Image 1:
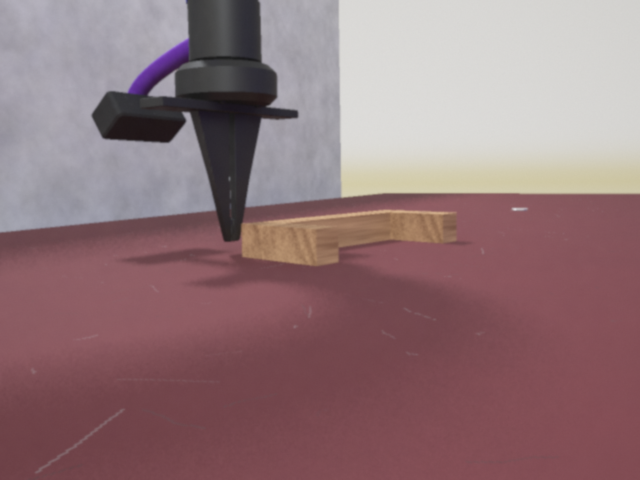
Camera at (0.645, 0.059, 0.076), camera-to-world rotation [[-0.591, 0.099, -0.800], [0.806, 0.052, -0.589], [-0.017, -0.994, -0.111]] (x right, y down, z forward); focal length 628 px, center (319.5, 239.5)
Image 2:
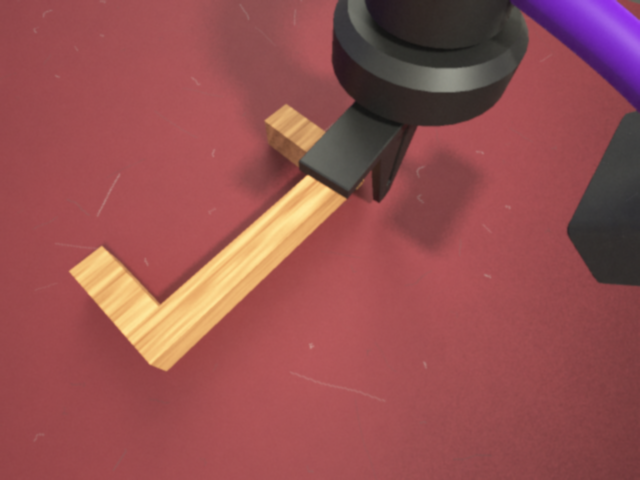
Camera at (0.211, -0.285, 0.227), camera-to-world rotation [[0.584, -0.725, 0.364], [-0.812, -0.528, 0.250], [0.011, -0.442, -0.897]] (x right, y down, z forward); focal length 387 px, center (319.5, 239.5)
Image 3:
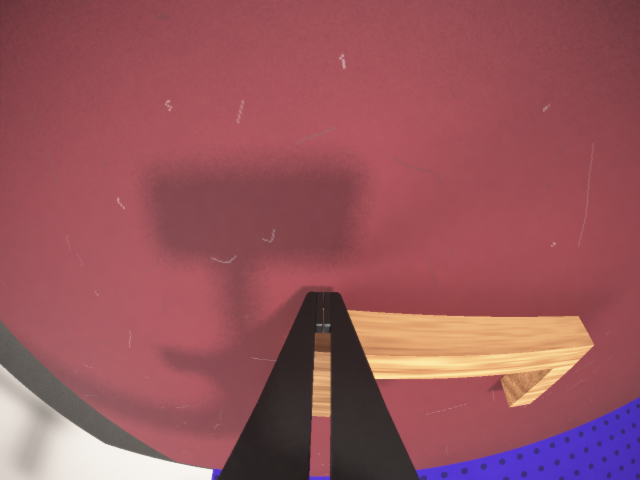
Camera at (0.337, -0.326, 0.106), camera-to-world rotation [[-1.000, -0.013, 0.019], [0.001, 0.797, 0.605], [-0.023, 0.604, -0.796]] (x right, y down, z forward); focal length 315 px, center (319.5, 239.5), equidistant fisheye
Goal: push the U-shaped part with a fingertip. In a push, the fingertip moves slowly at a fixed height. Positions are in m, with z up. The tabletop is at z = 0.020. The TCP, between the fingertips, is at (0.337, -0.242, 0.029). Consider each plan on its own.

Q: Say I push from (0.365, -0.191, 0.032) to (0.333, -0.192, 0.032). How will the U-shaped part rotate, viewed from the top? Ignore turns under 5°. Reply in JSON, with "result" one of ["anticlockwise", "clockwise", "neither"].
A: {"result": "neither"}

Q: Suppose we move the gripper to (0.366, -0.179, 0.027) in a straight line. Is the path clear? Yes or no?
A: No

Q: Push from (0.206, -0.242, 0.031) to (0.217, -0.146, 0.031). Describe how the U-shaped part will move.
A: It slides, and turns clockwise by about 30° (seen from above).

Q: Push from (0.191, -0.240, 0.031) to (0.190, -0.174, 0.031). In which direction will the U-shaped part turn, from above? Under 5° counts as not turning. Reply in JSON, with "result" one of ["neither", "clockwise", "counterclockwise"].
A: {"result": "clockwise"}

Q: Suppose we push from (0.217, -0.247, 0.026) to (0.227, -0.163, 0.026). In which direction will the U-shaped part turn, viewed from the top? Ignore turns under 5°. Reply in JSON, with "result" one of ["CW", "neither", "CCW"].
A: {"result": "CW"}

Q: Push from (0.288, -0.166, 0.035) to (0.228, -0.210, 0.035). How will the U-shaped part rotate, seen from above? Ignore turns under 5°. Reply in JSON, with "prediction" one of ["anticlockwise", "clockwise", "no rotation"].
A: {"prediction": "anticlockwise"}
